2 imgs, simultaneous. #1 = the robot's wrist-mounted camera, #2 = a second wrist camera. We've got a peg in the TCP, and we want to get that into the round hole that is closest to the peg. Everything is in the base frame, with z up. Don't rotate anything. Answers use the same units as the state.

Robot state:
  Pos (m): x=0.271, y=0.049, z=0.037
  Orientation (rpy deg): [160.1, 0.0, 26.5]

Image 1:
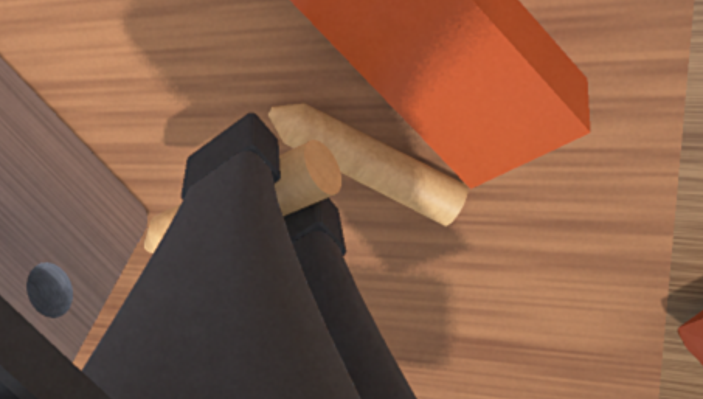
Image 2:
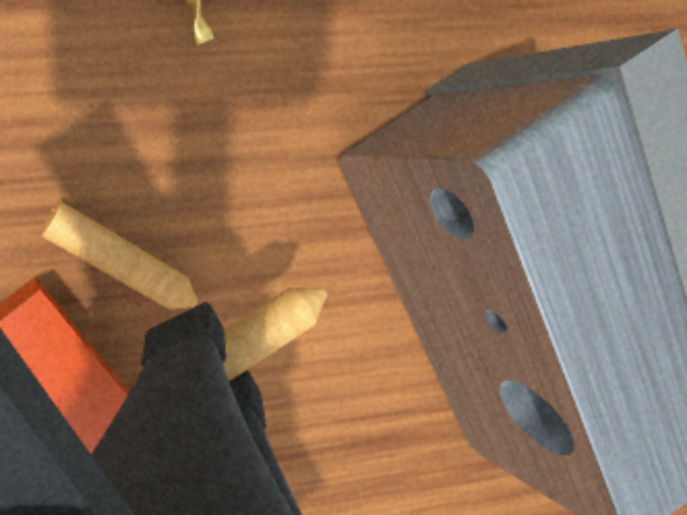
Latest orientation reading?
[160.1, 0.0, 26.5]

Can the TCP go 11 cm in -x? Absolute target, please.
x=0.161, y=0.049, z=0.037
